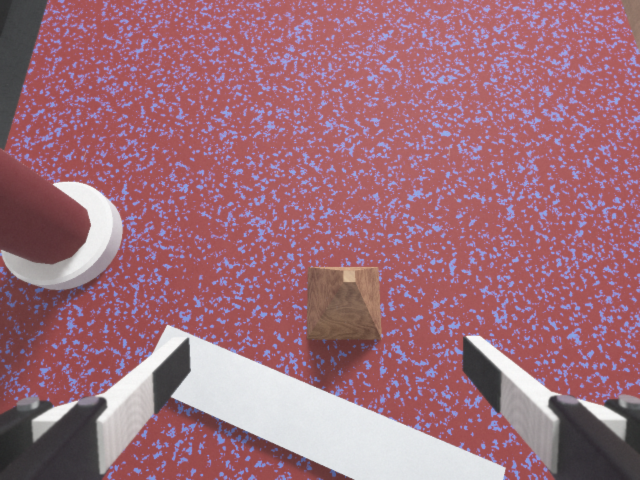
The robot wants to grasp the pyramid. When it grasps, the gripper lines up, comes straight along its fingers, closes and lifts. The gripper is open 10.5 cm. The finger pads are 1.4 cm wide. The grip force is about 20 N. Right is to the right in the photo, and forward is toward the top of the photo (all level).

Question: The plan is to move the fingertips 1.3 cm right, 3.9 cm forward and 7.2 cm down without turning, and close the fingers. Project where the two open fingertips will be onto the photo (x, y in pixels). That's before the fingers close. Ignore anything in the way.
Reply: [258, 293] and [438, 292]

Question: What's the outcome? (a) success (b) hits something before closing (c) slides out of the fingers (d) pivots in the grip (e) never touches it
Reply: e

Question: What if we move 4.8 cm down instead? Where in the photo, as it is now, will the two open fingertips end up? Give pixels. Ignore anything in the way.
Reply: [221, 360] and [431, 359]

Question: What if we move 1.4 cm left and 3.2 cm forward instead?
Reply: [163, 274] and [418, 272]

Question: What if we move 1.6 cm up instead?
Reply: [176, 351] and [477, 350]

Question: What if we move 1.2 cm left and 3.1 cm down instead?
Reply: [185, 358] and [414, 357]

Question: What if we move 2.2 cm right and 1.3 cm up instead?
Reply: [239, 352] and [536, 350]

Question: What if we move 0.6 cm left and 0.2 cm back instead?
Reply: [174, 359] and [447, 358]

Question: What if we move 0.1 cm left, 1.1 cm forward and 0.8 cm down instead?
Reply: [196, 328] and [449, 327]
